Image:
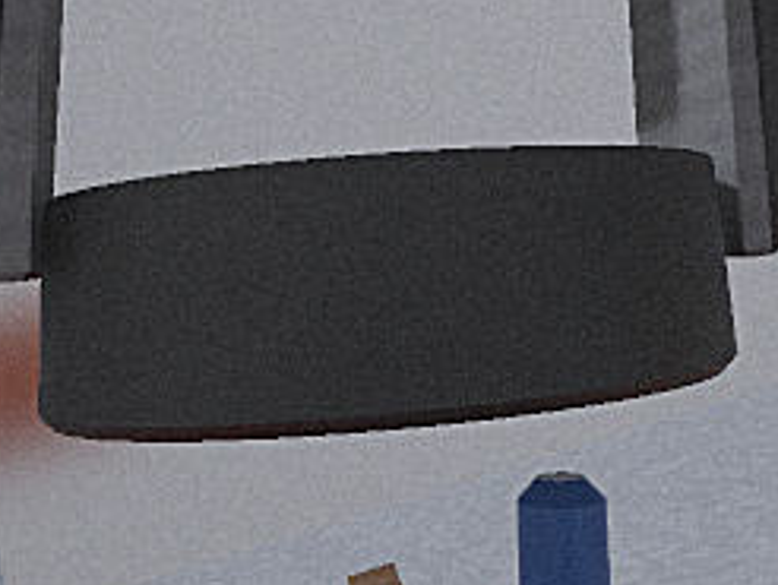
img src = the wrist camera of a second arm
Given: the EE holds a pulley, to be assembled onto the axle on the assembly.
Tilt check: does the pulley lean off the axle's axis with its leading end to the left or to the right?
right

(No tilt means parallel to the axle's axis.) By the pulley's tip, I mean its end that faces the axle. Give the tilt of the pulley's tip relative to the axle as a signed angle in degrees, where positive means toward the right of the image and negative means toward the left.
+3°

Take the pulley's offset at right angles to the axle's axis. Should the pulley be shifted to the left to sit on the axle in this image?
No

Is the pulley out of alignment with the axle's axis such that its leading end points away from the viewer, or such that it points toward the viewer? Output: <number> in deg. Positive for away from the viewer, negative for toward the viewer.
-1
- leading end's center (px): [398, 388]
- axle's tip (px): [560, 476]
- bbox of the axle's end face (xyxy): [536, 471, 584, 481]
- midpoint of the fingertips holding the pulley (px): [392, 267]
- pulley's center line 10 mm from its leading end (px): [389, 228]
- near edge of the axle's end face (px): [562, 481]
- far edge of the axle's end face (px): [558, 471]
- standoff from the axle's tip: 5.7 mm
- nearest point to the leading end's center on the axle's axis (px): [556, 382]
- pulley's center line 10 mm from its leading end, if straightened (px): [396, 228]
